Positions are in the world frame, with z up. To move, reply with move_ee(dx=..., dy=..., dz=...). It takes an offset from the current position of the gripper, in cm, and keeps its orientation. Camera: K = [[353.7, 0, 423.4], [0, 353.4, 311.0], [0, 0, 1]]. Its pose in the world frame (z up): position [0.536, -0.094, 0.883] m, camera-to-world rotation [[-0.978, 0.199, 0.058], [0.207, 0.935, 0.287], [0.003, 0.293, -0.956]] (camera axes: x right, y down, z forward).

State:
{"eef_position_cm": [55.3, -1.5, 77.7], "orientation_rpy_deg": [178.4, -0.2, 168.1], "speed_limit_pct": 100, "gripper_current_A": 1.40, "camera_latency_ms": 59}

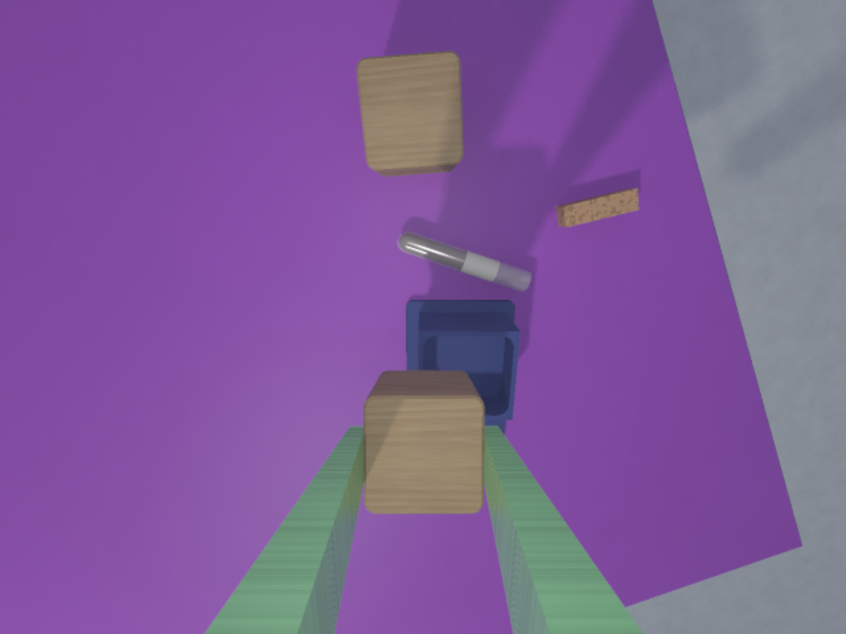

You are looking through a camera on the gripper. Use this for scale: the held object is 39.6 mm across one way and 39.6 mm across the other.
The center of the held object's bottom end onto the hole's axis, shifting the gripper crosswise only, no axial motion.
move_ee(dx=-2.3, dy=0.0, dz=0.0)
